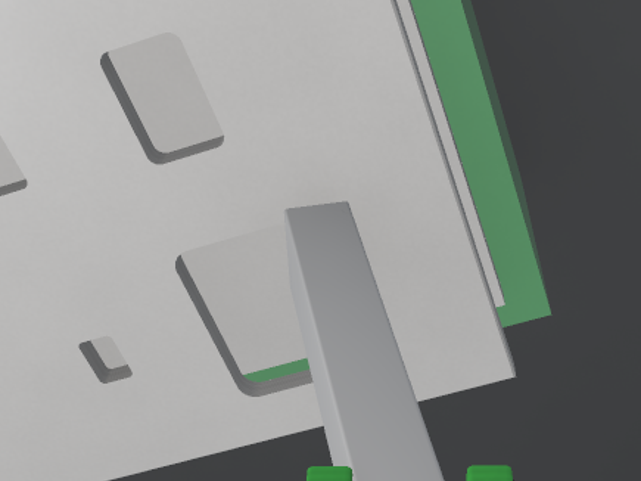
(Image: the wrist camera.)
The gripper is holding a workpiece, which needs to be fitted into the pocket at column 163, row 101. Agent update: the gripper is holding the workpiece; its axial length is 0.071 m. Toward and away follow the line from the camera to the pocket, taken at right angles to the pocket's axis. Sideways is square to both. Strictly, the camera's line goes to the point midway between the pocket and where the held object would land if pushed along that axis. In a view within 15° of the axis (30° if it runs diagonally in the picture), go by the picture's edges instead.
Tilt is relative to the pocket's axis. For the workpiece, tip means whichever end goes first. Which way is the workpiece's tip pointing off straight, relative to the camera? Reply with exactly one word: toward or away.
toward
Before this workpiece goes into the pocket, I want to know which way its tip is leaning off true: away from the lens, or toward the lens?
Toward the lens
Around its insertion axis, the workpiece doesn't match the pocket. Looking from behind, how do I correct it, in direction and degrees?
Counter-clockwise by 17.7°
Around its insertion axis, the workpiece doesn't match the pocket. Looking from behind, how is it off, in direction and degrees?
Clockwise by 17.7°
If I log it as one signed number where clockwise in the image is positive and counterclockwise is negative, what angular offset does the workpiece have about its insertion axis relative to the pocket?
17.7°
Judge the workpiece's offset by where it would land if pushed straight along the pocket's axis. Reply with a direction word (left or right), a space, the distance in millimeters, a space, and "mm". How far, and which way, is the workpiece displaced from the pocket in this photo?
right 29 mm
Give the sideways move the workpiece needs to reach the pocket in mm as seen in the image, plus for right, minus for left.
-29 mm
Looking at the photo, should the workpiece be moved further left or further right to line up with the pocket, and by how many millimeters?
Further left, 29 mm
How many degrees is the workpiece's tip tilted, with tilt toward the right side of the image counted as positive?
-15.7°
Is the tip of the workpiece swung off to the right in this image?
No.
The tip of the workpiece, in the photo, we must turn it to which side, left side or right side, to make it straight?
right
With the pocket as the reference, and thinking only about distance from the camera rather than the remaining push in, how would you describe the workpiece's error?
Further from the camera than the target
